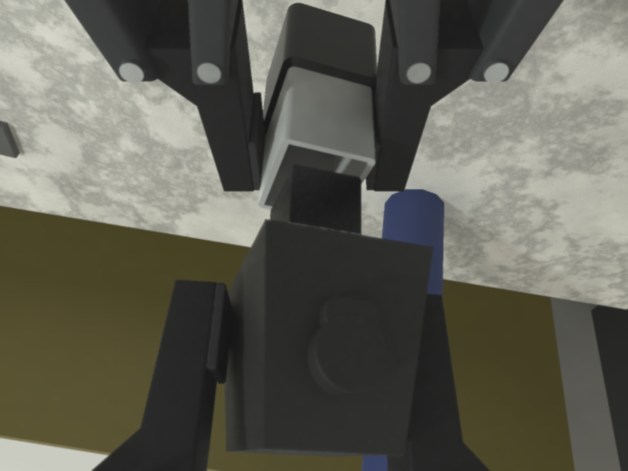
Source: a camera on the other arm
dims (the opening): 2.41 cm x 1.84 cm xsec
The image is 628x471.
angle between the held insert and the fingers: 0.0°
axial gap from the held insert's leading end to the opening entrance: 2.8 mm
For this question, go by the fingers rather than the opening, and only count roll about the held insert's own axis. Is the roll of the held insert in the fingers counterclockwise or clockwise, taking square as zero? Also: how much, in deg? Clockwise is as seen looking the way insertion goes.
13.2° clockwise
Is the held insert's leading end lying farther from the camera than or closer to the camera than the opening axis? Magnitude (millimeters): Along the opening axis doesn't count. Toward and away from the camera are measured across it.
1.1 mm closer
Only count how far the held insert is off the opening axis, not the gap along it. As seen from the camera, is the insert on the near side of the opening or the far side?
near
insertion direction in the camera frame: [0.03, -0.85, 0.52]
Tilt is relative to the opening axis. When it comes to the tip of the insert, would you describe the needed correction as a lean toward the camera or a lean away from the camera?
Away
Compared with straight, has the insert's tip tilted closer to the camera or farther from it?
Closer to the camera.
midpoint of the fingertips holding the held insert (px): (307, 301)
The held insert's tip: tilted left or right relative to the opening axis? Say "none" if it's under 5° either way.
none
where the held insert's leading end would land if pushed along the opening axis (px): (313, 182)
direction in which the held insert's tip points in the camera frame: [0.04, -0.91, 0.41]
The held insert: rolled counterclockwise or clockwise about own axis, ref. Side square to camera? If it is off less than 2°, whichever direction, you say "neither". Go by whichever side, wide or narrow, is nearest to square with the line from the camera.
clockwise
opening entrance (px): (313, 185)
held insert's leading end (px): (313, 191)
